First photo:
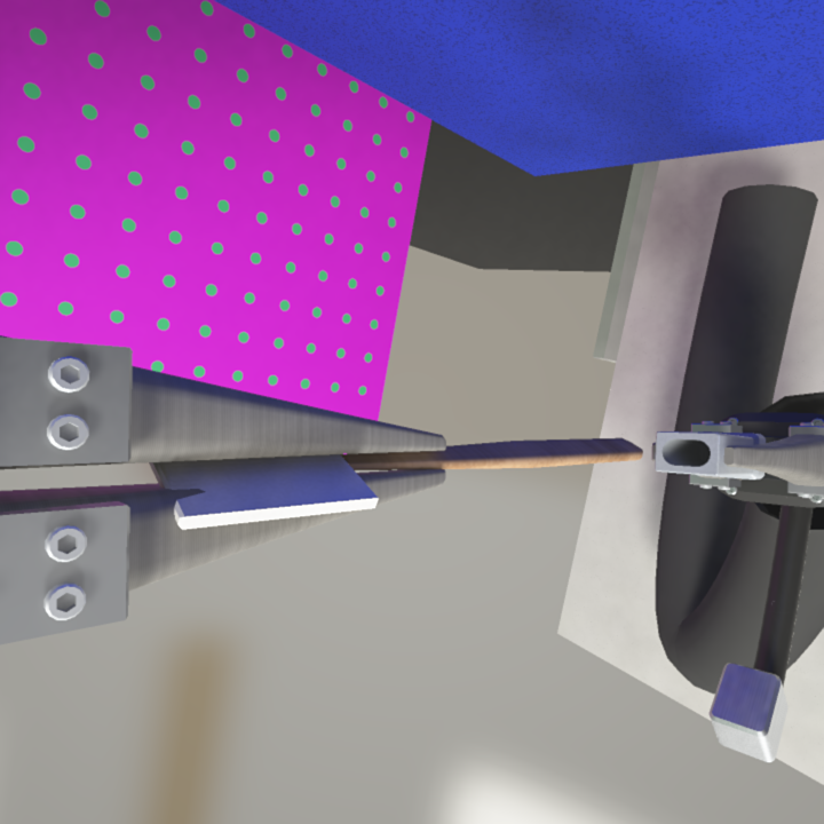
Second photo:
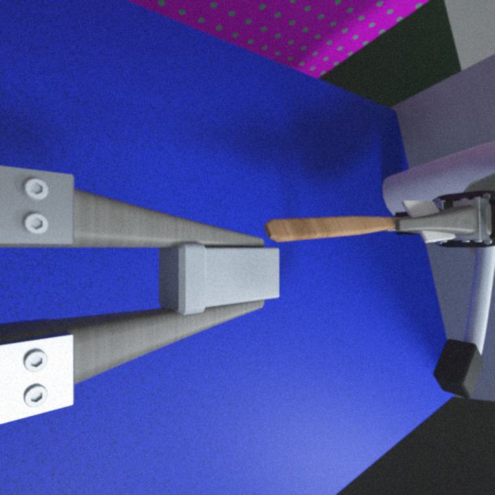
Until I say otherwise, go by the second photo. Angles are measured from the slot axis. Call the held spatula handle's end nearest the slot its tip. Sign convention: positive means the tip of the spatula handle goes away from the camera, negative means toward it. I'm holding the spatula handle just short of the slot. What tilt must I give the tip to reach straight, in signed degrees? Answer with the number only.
-3
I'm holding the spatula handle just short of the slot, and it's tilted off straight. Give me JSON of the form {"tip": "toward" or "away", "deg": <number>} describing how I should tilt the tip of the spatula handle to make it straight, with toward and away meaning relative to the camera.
{"tip": "toward", "deg": 3}
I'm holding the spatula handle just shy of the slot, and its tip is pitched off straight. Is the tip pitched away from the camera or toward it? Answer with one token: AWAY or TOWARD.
AWAY
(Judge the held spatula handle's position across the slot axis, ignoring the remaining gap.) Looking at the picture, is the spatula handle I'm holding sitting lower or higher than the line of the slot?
higher
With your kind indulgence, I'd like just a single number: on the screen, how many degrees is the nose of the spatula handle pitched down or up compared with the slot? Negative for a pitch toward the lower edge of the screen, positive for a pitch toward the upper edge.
-4°
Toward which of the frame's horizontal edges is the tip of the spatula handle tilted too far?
Toward the bottom edge
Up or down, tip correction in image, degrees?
Up 4°
